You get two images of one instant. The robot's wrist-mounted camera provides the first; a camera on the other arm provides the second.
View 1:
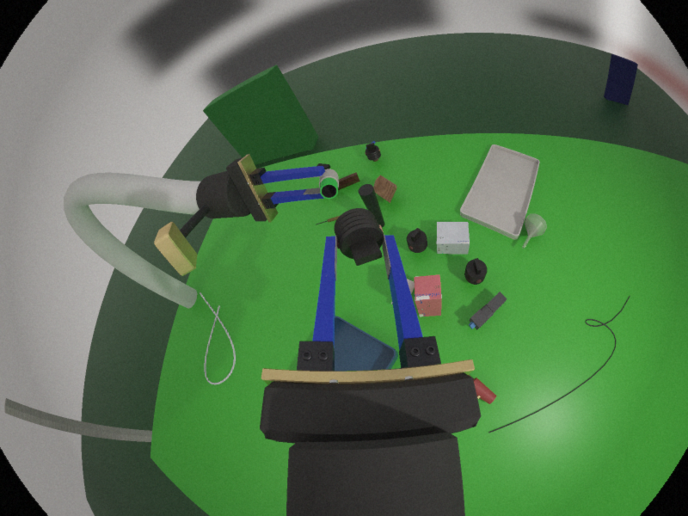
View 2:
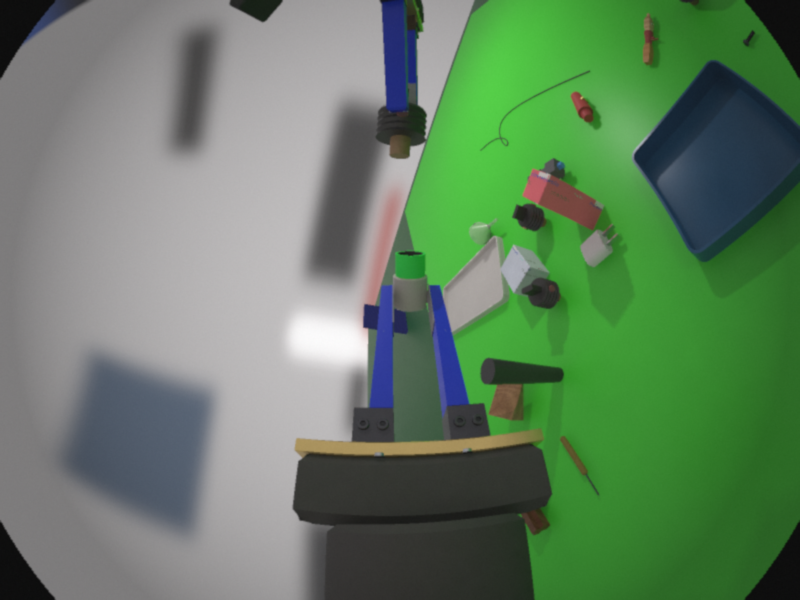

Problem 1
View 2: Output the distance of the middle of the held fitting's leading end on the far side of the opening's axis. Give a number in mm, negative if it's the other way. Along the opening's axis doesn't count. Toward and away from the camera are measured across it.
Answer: 20
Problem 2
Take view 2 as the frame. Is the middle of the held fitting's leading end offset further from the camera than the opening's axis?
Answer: Yes
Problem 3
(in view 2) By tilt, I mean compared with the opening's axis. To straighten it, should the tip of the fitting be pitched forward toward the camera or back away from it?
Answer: The tip should be pitched back away from the camera.
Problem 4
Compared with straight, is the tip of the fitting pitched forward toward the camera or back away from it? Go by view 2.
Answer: The tip is pitched forward toward the camera.
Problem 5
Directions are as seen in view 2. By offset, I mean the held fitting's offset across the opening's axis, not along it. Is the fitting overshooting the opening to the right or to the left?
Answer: left
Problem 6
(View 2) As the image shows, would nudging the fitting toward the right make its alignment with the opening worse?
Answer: No
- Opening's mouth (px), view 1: x=329, y=191
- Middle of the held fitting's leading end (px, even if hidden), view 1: x=351, y=216
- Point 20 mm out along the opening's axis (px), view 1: x=329, y=200
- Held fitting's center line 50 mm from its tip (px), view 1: x=368, y=258
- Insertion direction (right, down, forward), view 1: [-0.06, -0.70, 0.71]
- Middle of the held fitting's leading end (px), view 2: x=399, y=156
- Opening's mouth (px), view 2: x=410, y=253
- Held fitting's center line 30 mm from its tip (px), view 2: x=402, y=118
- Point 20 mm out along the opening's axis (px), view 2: x=410, y=222
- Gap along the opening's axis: 65 mm
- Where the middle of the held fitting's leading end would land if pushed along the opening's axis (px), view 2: x=399, y=248
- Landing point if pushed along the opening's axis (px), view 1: x=346, y=181
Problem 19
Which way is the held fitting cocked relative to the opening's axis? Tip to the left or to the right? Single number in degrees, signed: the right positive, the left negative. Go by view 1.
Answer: -9.4
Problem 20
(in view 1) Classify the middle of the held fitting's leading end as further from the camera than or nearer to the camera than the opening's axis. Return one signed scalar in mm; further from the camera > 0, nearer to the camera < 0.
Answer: -10
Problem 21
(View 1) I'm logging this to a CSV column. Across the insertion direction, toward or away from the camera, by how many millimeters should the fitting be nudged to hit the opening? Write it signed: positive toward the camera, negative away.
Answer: -10
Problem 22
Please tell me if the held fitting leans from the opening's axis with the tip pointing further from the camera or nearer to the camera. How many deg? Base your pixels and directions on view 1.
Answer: Nearer, 2.2°
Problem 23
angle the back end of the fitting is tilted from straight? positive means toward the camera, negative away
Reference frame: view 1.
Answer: -2.2°
